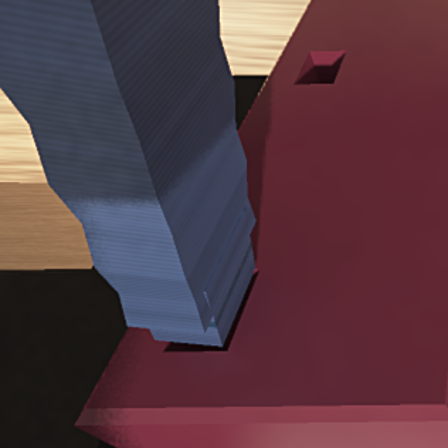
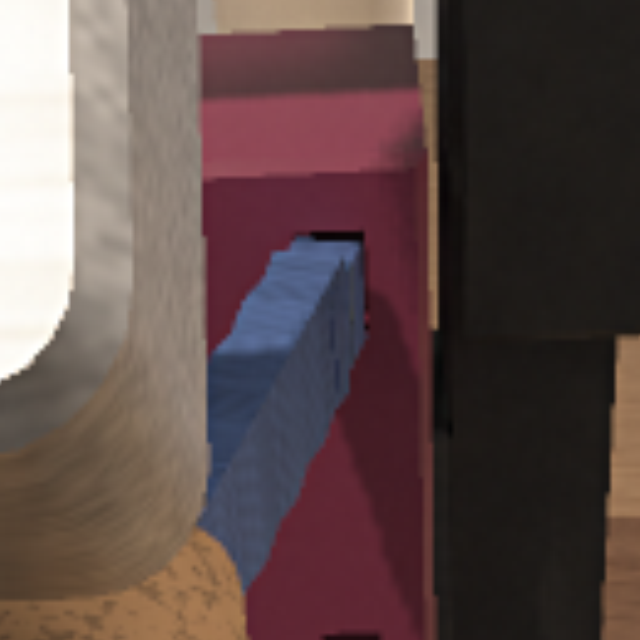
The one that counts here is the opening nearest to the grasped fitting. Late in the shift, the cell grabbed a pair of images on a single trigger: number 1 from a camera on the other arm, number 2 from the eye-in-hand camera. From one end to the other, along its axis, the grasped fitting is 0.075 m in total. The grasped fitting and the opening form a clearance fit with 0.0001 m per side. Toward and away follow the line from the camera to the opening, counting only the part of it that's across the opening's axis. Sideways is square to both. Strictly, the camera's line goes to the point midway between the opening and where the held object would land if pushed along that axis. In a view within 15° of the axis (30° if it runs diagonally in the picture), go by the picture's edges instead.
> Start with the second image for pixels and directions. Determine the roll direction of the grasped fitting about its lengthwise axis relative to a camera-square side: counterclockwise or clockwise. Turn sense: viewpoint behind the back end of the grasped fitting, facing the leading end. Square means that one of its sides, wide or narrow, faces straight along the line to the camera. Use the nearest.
counterclockwise
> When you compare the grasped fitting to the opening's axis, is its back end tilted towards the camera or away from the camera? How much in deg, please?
2° away
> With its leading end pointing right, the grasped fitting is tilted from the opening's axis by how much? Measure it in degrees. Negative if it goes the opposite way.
15
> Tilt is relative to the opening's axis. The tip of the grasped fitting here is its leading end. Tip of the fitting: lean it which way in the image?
Left
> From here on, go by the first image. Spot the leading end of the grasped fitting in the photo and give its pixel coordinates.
[209, 303]
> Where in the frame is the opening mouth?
[214, 307]
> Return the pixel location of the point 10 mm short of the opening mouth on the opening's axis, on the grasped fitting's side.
[147, 231]
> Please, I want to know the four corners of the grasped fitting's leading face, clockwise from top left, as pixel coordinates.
[197, 262], [255, 269], [223, 348], [156, 342]
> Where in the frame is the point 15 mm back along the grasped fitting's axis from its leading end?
[168, 170]
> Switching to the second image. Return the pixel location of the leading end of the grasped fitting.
[332, 287]
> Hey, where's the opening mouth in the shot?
[331, 282]
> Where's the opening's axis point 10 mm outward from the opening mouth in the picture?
[332, 351]
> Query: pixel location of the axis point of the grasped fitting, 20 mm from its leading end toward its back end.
[247, 442]
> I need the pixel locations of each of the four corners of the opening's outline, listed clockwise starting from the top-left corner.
[292, 233], [364, 229], [368, 329], [299, 332]
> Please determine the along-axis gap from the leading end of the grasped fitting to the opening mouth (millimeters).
0.8
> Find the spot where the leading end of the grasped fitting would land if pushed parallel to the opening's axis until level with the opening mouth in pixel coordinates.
[332, 282]
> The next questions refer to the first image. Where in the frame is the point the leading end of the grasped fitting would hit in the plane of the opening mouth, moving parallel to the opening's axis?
[213, 308]
